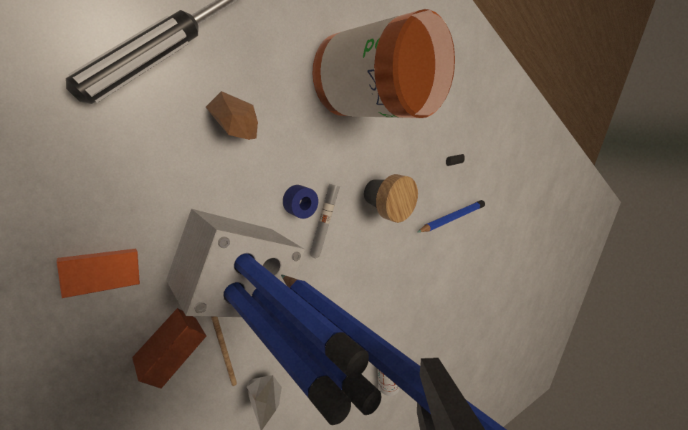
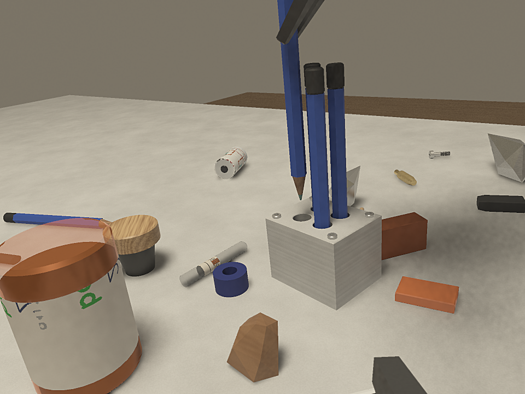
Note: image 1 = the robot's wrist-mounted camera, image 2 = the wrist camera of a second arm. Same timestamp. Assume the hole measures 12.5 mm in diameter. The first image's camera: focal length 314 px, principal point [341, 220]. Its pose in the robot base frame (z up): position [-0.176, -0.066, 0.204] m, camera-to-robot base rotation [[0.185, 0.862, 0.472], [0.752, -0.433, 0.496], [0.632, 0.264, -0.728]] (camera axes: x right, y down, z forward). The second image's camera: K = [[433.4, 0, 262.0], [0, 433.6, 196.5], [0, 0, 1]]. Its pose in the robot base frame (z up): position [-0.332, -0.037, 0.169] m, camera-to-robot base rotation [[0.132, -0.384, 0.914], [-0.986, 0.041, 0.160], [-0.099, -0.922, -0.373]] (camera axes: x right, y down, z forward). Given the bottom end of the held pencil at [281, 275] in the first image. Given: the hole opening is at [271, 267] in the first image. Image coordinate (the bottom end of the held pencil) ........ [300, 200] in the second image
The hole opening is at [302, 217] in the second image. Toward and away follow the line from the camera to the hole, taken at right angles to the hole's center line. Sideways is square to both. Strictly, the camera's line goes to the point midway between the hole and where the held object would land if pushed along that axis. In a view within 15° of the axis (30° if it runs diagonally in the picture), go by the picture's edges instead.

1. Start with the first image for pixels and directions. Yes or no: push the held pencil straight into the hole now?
Yes. It's lined up and straight, so slide it straight in.
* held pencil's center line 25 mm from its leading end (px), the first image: [305, 294]
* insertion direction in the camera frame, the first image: [-0.63, -0.26, 0.73]
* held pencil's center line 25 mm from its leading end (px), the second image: [298, 163]
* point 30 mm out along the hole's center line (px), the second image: [299, 174]
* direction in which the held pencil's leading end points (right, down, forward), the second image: [0.10, 0.92, 0.37]
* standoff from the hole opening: 13 mm
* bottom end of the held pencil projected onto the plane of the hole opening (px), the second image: [302, 217]
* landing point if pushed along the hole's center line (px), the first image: [271, 267]
